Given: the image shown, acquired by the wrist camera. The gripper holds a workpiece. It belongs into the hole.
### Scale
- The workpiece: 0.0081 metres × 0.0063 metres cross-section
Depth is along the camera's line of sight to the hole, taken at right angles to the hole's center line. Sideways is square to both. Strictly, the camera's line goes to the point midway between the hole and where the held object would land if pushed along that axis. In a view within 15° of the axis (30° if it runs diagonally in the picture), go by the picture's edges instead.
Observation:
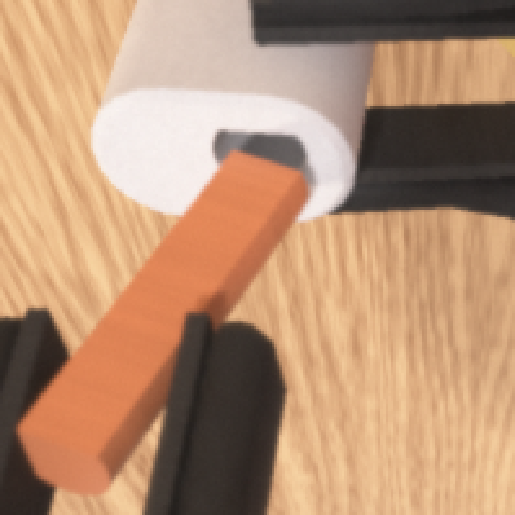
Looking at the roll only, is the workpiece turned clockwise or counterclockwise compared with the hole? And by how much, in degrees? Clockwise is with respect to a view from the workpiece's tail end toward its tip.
Clockwise, 2.9 degrees
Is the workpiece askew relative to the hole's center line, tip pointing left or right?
Right
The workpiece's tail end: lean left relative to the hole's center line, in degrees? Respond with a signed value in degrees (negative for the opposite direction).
17.1
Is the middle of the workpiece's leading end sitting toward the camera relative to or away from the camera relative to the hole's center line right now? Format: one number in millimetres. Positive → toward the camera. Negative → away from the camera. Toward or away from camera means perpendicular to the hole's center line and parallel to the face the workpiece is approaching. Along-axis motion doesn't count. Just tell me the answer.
-0.7
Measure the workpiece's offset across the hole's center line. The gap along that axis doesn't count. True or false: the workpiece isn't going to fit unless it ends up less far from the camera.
True
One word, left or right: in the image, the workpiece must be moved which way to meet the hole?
left
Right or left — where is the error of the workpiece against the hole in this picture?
Right
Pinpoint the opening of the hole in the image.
[260, 154]
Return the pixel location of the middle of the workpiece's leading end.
[268, 179]
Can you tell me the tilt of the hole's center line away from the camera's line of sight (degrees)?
41.1 degrees
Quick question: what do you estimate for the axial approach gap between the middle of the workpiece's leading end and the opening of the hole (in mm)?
2.3 mm
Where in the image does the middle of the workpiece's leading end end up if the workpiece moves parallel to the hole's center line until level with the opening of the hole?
[272, 163]
